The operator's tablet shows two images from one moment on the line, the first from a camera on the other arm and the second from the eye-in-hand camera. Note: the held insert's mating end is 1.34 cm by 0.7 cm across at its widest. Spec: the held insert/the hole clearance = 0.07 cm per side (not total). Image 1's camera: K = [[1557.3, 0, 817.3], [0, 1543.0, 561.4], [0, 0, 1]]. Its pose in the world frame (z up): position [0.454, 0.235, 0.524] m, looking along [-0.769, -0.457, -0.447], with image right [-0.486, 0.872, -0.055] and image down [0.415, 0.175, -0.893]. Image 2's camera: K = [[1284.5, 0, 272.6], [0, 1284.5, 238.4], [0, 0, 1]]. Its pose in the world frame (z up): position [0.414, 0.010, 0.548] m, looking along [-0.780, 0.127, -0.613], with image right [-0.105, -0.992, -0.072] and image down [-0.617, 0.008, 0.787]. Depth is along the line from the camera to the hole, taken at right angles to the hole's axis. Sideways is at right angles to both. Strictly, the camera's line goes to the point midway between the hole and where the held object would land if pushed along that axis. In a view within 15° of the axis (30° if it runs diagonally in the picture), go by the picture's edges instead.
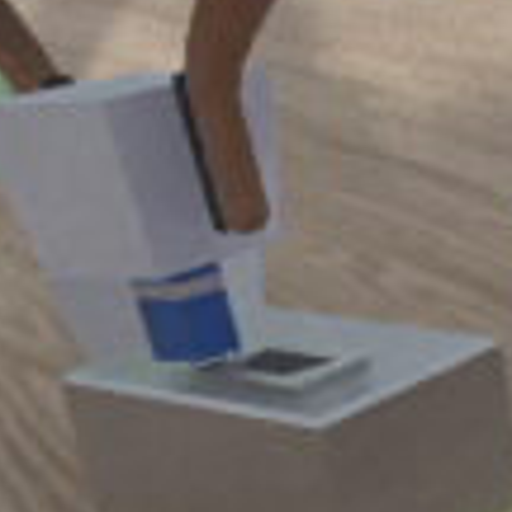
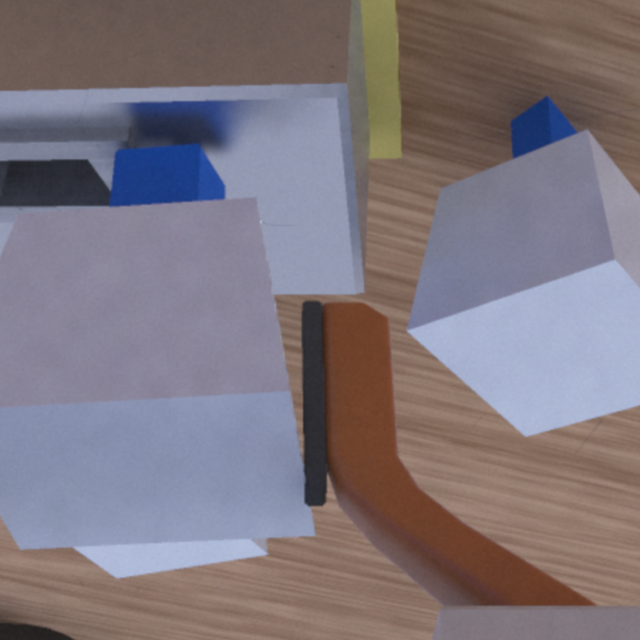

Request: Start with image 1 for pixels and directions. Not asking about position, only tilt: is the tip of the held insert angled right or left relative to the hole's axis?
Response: Right

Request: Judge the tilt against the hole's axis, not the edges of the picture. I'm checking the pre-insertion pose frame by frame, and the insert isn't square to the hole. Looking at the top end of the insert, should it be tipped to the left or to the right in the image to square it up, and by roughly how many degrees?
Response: To the right, about 3°

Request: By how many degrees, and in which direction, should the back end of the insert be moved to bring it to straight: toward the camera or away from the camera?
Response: 3°, toward the camera

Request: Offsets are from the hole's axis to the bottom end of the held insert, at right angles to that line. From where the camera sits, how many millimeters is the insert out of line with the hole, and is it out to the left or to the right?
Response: 11.6 mm, to the left

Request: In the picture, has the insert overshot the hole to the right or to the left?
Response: It has overshot to the left.

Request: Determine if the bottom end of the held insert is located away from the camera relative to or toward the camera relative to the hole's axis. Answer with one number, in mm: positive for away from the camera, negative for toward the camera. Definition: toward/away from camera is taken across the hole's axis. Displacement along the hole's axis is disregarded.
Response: 8.9

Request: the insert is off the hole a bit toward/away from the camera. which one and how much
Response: away, 8.9 mm

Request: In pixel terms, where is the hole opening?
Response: (280, 362)

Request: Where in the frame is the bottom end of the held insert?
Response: (194, 355)

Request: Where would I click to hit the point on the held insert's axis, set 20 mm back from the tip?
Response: (155, 223)

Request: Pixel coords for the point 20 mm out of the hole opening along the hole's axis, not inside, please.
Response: (251, 229)

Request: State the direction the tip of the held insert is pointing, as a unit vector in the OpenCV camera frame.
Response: [0.12, 0.90, 0.41]

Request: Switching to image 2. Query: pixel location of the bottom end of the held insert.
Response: (163, 166)

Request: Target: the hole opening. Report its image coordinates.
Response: (50, 183)

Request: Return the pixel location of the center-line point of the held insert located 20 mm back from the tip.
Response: (153, 309)

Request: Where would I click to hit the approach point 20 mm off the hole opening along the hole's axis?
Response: (17, 324)

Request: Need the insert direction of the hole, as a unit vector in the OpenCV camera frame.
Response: [0.07, -0.79, 0.61]

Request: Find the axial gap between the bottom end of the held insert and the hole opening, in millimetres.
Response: 0.6 mm

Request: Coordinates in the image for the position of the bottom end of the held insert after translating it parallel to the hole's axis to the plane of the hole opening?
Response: (163, 162)

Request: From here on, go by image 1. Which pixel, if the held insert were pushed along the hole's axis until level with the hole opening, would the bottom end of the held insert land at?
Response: (195, 358)

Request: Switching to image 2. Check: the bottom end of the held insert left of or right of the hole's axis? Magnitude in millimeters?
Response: Right, 12.3 mm

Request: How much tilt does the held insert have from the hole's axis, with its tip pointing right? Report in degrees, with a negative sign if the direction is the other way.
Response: -4

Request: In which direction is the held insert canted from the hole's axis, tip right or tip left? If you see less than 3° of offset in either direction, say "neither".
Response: Left
